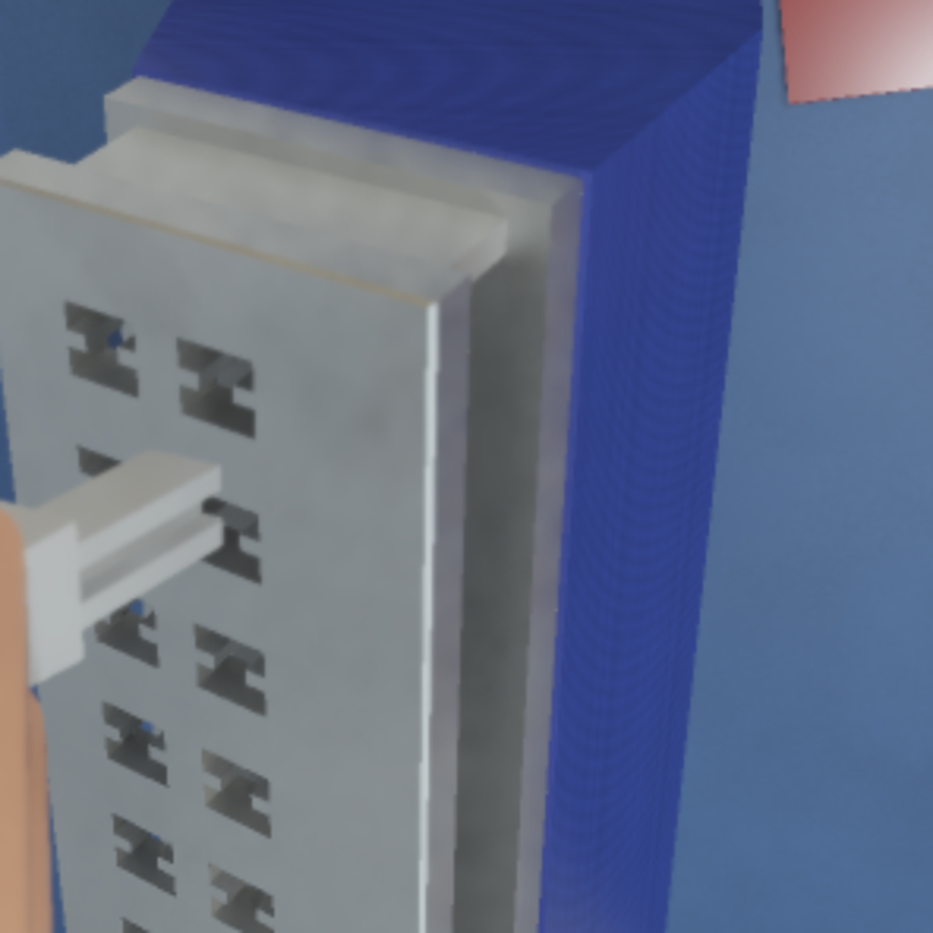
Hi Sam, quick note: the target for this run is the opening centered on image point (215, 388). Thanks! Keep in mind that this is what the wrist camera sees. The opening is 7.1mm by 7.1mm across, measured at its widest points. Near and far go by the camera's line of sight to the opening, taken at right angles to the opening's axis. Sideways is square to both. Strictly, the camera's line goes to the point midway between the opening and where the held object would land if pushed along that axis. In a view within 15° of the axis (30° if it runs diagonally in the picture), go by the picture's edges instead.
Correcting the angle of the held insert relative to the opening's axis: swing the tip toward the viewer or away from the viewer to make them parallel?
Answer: toward
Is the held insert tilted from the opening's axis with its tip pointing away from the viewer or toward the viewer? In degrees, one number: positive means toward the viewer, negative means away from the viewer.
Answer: -8
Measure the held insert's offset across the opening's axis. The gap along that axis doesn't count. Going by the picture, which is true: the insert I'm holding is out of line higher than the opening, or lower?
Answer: lower
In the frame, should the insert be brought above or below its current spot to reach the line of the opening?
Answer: Above
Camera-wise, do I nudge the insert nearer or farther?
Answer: farther
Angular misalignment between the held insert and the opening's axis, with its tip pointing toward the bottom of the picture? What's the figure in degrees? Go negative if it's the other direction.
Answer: +7
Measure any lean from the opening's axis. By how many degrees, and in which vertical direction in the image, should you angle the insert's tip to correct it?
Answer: 7° up
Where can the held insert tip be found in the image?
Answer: (188, 495)
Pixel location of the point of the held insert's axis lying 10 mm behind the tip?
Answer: (104, 542)
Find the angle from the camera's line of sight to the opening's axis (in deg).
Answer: 47 deg
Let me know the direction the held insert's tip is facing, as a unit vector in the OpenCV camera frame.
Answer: [0.65, -0.28, 0.71]
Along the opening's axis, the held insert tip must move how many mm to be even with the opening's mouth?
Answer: 10 mm
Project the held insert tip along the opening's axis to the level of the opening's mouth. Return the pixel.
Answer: (266, 430)
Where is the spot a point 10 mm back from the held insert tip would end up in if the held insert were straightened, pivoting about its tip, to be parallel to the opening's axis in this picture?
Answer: (105, 564)
